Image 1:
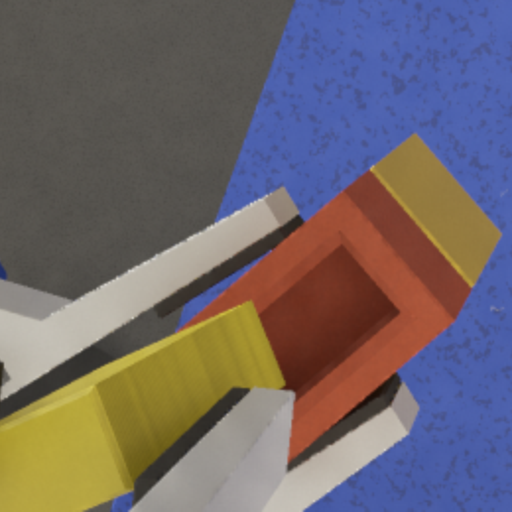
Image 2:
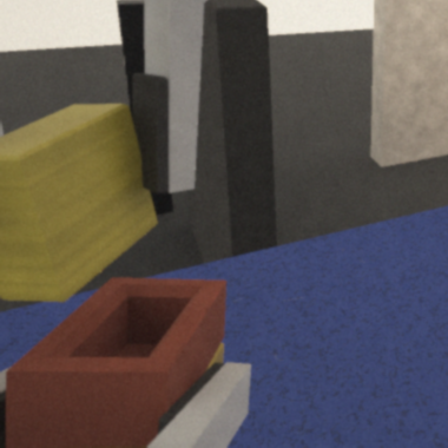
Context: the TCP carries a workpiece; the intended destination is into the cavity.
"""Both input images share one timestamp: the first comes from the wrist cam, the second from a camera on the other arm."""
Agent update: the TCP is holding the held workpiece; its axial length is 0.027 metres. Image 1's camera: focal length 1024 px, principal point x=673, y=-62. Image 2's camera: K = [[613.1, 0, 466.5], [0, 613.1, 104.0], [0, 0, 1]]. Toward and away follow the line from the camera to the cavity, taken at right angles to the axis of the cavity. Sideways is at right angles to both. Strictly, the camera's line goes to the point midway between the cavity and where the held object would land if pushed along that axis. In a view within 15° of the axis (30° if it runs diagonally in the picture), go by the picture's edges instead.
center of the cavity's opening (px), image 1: x=295, y=344
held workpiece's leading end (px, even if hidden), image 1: x=195, y=373
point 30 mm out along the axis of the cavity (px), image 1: x=204, y=445
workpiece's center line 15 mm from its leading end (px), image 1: x=108, y=425
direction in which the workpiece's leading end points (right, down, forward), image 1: [0.25, -0.01, 0.97]
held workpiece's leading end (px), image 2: x=88, y=260
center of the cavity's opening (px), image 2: x=135, y=316
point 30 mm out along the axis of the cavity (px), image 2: x=139, y=170
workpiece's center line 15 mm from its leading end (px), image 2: x=67, y=188
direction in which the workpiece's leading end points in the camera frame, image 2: [0.06, 0.95, 0.32]
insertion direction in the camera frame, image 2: [-0.08, 0.99, 0.10]
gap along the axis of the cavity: 13.6 mm
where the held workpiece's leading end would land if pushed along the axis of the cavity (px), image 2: x=86, y=328
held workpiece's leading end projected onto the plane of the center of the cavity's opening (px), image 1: x=237, y=333
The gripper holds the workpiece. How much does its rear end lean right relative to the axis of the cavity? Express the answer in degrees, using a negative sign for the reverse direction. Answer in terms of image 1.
-15
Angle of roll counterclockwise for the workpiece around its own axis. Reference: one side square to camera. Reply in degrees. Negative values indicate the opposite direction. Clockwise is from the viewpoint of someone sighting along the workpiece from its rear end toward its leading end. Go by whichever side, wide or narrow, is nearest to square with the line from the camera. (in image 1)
-6
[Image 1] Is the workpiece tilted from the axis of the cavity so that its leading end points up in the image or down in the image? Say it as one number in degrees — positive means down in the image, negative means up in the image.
0
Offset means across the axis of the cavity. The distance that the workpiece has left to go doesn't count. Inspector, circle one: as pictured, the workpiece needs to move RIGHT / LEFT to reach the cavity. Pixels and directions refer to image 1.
Right
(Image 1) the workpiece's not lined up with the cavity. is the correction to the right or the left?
to the right
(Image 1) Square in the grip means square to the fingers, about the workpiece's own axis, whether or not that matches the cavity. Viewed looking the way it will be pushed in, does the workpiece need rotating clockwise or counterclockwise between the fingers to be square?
clockwise
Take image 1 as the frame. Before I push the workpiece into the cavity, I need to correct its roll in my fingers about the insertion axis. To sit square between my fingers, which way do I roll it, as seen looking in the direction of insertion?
Clockwise
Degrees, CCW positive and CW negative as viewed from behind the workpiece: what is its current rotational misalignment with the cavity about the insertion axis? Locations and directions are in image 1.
-15°
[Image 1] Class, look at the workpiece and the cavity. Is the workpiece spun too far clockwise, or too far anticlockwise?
clockwise
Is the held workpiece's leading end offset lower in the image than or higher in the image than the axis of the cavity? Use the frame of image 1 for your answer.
higher
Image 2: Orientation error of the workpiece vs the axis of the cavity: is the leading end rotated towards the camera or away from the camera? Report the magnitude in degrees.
7° away
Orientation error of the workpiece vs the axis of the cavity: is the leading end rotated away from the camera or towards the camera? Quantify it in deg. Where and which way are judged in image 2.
7° away
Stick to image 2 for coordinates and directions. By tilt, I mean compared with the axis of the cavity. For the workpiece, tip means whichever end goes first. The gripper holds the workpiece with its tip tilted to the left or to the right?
The tip is tilted to the right.
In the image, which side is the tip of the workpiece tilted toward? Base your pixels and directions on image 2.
Right
